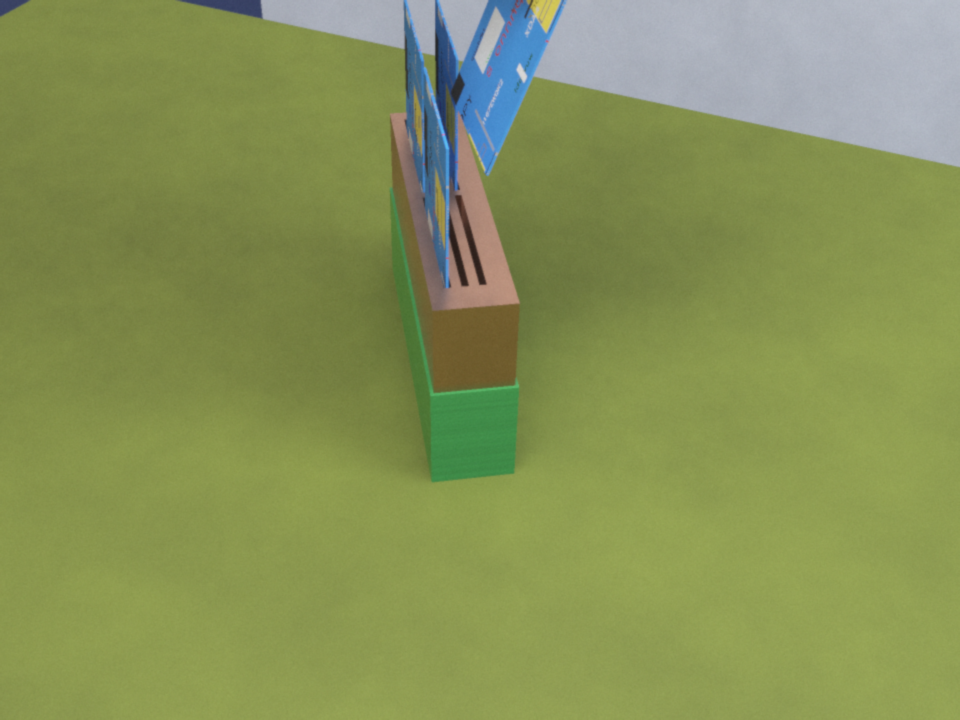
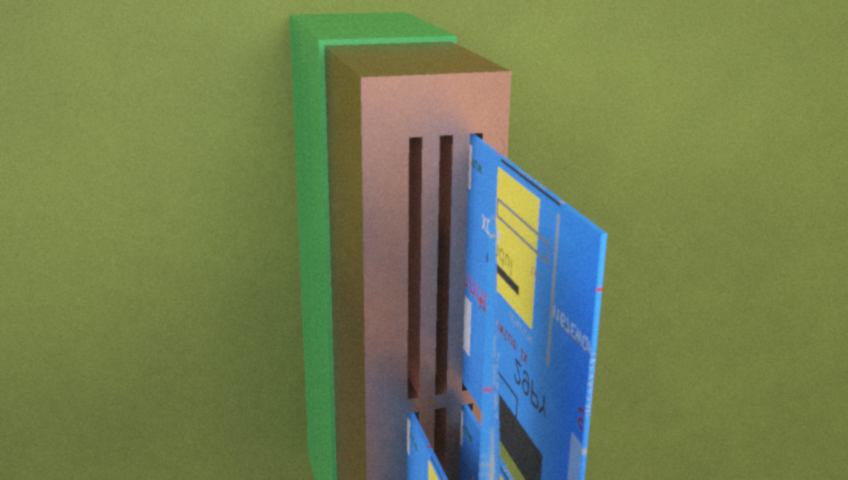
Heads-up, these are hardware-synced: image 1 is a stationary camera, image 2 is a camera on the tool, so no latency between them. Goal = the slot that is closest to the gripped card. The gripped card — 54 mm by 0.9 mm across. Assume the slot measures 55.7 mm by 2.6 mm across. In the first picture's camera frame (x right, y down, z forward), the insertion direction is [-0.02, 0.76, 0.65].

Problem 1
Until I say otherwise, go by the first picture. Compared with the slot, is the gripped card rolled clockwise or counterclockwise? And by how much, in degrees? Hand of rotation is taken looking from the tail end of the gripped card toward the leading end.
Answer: 3° counterclockwise

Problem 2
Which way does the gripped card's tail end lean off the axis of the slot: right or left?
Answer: right

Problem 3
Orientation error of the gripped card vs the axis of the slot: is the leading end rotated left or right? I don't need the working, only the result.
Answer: left

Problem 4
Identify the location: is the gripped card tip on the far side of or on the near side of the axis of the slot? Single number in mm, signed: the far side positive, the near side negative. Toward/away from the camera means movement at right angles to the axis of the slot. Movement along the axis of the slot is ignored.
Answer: -0.4

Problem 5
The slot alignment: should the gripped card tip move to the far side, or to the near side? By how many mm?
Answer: 0.4 mm to the far side

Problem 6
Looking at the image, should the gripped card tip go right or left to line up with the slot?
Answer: right

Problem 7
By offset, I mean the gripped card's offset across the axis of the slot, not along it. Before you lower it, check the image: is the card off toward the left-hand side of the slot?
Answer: Yes

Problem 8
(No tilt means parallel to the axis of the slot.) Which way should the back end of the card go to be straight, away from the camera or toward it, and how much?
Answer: Toward the camera, 5 degrees.

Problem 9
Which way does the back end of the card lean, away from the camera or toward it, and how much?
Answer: Away from the camera, 5 degrees.
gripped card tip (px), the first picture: (468, 132)
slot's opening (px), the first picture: (469, 237)
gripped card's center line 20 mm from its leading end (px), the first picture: (491, 77)
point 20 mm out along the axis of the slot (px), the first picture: (470, 188)
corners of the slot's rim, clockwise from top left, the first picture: (454, 195), (461, 194), (487, 284), (479, 285)
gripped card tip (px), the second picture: (495, 379)
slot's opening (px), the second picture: (414, 275)
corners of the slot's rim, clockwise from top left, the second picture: (408, 137), (422, 136), (419, 397), (407, 399)
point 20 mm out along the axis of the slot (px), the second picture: (445, 320)
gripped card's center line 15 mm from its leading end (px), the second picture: (494, 437)
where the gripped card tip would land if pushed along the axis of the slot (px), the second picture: (420, 273)
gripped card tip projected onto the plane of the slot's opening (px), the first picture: (466, 238)
